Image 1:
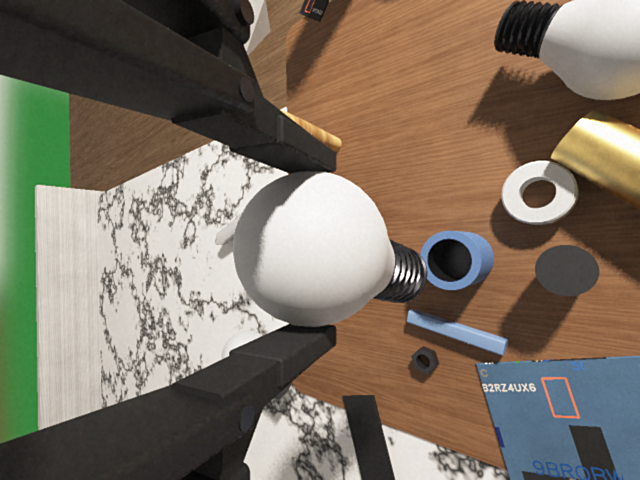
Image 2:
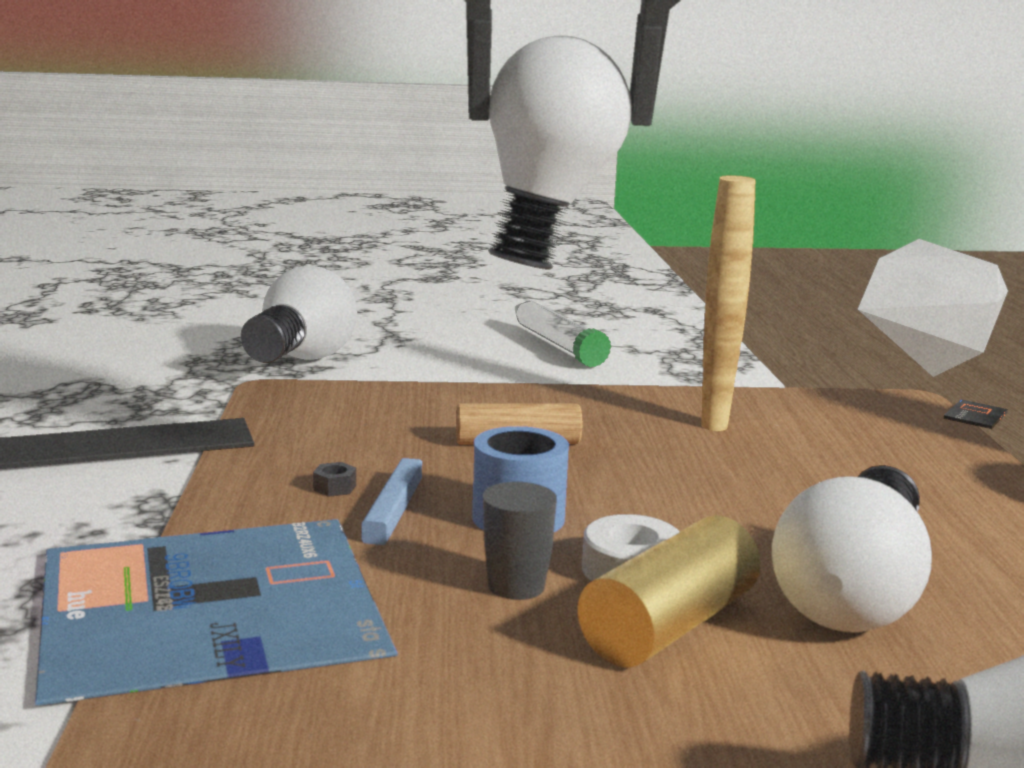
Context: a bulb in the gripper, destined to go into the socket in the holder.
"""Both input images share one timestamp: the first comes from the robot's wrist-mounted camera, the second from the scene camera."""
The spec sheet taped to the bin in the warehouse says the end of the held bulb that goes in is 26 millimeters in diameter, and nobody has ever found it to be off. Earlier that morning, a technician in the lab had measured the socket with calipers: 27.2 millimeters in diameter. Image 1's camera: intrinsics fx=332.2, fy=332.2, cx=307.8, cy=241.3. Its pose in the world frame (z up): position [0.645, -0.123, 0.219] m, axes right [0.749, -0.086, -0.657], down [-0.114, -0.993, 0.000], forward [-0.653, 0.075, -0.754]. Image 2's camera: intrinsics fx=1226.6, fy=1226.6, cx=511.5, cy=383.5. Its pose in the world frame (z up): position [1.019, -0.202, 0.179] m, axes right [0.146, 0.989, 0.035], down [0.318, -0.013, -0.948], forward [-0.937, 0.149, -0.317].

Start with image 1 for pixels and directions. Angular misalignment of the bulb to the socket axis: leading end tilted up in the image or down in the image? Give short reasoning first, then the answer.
Leading end at (402, 275)
50 mm back along its center line: (325, 252)
If it were straight, that would be at (336, 286)
The difference has a component of 35.2 px up in the image
At about 2.9 px/mm, that's 35.2 / 2.9 = 12.1 mm
Its rear end leans asin(12.1 / 50) = 14° that way, so its leading end points down in the image
=> down
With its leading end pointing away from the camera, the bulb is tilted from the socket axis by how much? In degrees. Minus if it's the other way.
-5
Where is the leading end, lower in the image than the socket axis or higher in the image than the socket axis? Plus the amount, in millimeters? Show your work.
Leading end at (402, 275), socket at (448, 260)
Gap along the axis ≈ 73.7 mm
Pushed straight in, it lands at (455, 266)
Its miss has a component of 6.8 px down in the image
Scale that way ≈ 1.62 px/mm
Offset = 6.8 / 1.62 = 4.2 mm
=> 4.2 mm lower
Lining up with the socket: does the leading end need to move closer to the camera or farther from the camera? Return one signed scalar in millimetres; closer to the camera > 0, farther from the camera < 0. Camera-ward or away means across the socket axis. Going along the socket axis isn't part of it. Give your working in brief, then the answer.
Image 1: leading end at (402, 275), socket at (448, 260)
Image 2: leading end at (519, 261), socket at (521, 442)
Let g be the gap along the axis, d the offset away from image 1's camera, and s the offset downward in image 1
s ≈ 4.2 mm
In image 1 it looks 20.2 mm out along the axis: 0.32 g + 0.95 d - 0.03 s = 20.2
In image 2 it looks 67.3 mm out along the axis: 0.93 g + 0.35 d - 0.09 s = 67.3
Solving: g = 74.1 mm, d = -3.6 mm
=> -3.6
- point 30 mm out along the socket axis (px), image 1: (430, 262)
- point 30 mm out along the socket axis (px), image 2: (524, 370)
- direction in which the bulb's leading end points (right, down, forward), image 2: [-0.25, 0.95, 0.18]
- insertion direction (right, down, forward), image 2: [-0.03, 0.95, 0.32]
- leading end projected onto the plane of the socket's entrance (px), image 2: (512, 446)
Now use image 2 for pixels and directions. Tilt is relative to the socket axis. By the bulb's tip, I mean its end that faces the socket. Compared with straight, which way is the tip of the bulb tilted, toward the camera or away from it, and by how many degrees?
Toward the camera, 8°
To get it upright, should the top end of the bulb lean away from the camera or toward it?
toward
